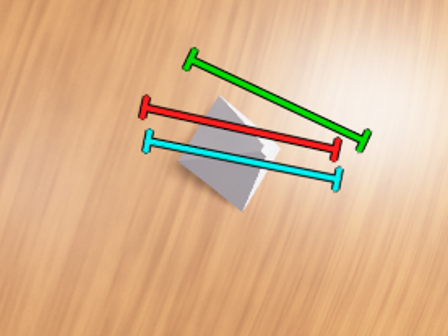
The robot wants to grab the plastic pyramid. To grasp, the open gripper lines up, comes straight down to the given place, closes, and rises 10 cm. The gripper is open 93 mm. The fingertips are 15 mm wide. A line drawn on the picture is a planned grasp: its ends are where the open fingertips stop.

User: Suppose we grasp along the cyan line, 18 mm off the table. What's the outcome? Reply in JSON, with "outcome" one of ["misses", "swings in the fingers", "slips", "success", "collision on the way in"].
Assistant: {"outcome": "slips"}
